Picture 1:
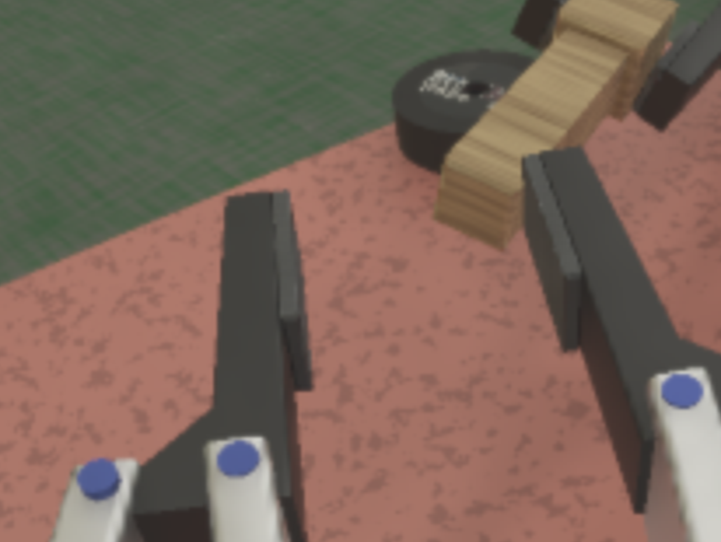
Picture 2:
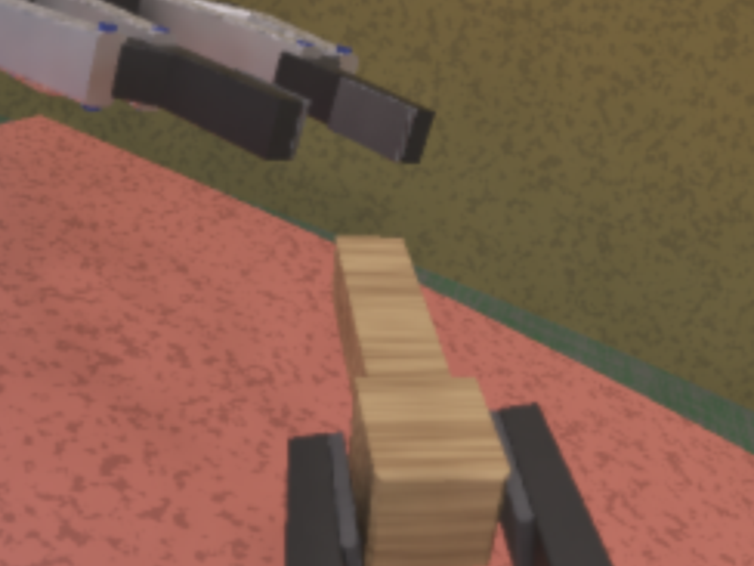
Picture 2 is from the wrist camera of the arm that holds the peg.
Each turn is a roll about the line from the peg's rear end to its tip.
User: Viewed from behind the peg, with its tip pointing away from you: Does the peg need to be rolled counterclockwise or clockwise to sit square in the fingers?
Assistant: Counterclockwise
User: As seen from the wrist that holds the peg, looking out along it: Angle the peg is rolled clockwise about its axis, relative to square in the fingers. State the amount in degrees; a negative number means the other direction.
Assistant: +11
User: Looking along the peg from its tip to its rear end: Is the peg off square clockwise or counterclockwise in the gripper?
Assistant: Counterclockwise
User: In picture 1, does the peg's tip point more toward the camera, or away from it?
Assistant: Toward
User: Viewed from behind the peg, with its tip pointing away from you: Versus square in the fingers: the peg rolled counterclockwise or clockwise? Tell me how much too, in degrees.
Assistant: 11° clockwise
